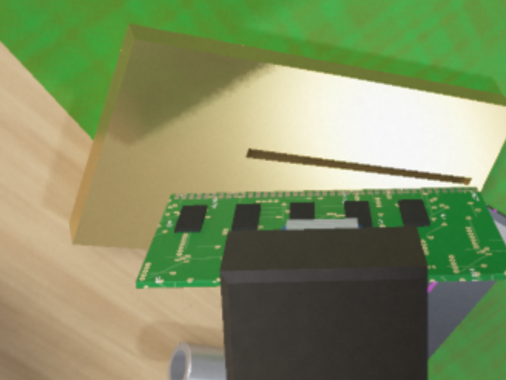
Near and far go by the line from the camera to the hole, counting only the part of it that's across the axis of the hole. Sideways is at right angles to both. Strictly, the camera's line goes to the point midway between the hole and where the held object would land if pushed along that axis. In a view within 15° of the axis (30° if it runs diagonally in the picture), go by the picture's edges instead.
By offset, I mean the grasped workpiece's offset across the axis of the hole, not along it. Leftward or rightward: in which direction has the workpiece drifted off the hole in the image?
Leftward
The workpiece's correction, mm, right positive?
14.6 mm
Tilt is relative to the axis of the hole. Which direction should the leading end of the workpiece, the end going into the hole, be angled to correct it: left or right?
left
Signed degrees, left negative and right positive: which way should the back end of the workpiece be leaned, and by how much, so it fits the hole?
+10.7°
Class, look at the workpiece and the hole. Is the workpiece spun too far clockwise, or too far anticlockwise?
anticlockwise
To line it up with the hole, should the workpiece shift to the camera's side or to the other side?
the other side
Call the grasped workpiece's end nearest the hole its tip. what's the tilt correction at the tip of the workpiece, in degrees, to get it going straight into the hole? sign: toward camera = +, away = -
+22.2°
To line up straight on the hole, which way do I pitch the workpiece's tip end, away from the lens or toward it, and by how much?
Toward the lens, 22.2°
